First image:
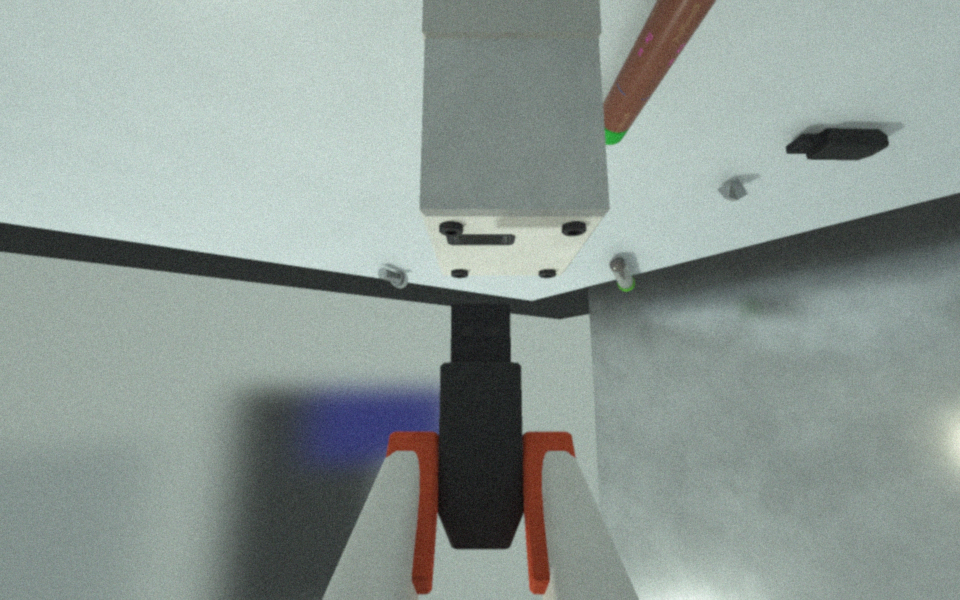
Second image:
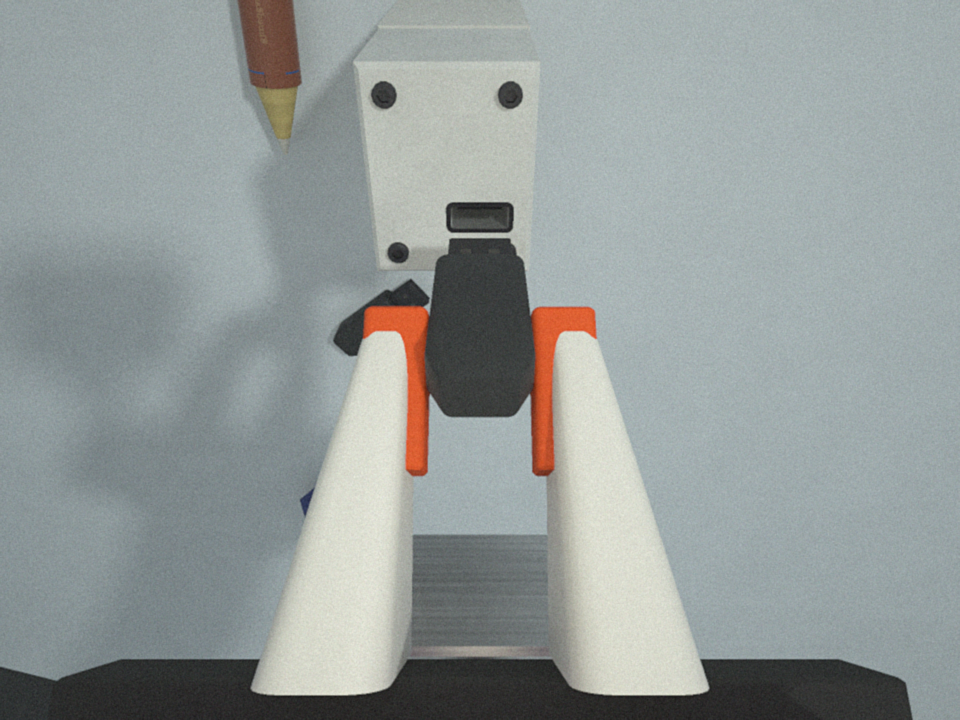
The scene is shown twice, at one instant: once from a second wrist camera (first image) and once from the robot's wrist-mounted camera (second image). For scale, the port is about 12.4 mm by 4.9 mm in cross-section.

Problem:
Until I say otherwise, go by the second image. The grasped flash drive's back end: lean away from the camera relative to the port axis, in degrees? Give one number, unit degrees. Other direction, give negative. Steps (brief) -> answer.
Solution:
If it were straight, the grasped flash drive would be seen about 27° from end-on
It's seen about 27° from end-on
Its back end leans 27 - 27 = 0°
Final answer: 0
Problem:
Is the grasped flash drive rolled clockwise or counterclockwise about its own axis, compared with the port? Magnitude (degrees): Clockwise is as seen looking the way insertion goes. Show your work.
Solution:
Across its tip, its midline runs from x=449, y=248 to x=510, y=248
Matched to the port, that would run from x=449, y=248 to x=510, y=248
So it's rolled about 0°
Final answer: 0 deg
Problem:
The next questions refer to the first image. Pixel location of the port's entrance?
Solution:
x=480, y=239
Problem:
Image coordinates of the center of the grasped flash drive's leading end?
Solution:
x=480, y=305
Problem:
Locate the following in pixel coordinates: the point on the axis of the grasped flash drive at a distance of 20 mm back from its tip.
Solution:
x=480, y=404
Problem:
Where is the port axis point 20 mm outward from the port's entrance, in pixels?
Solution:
x=480, y=332
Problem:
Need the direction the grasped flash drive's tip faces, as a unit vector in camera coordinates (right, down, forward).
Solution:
[0.00, -0.98, 0.20]
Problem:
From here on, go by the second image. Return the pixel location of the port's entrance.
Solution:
x=479, y=217
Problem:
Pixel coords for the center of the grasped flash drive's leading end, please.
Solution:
x=480, y=248
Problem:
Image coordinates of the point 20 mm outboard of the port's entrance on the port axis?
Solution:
x=479, y=262
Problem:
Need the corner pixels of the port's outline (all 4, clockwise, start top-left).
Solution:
x=450, y=206, x=509, y=206, x=508, y=228, x=451, y=228
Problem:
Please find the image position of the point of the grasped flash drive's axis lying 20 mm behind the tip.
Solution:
x=480, y=301
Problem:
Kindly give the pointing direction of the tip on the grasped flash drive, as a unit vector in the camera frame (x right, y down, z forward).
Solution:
[0.00, -0.60, 0.80]
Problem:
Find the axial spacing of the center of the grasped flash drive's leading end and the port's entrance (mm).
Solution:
14.3
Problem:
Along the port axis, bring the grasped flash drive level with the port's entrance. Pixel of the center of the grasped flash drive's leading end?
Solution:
x=480, y=217
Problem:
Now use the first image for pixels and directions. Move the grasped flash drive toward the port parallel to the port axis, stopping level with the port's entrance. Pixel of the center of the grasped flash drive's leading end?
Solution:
x=480, y=239
